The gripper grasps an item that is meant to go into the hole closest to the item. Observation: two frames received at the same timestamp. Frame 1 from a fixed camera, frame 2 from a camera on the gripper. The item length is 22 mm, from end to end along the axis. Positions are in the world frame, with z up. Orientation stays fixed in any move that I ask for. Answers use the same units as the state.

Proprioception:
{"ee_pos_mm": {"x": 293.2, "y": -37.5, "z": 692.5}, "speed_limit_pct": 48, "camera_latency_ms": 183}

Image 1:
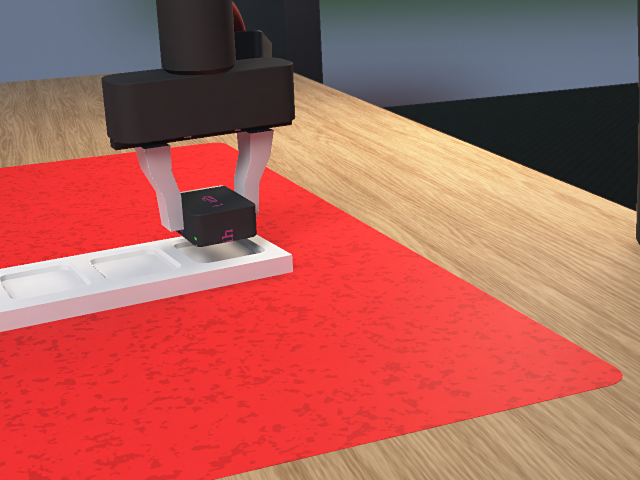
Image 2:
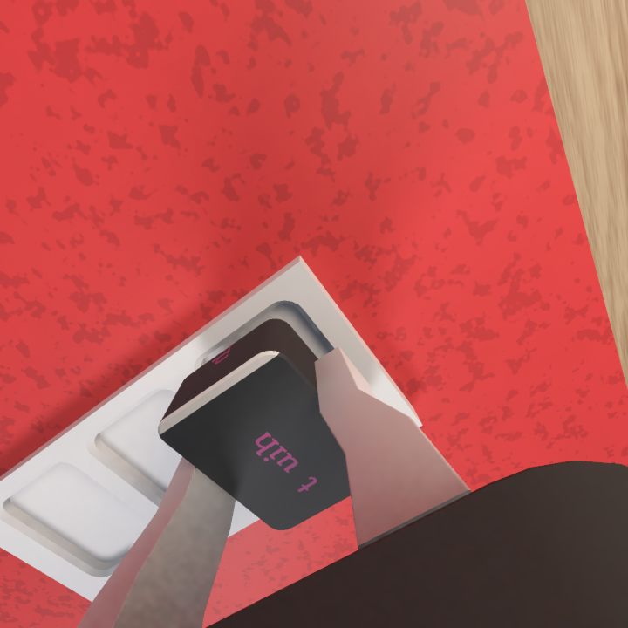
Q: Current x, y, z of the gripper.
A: {"x": 293.2, "y": -37.5, "z": 692.5}
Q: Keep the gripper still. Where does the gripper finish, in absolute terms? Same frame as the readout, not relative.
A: {"x": 293.2, "y": -37.5, "z": 692.5}
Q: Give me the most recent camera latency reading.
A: 183 ms
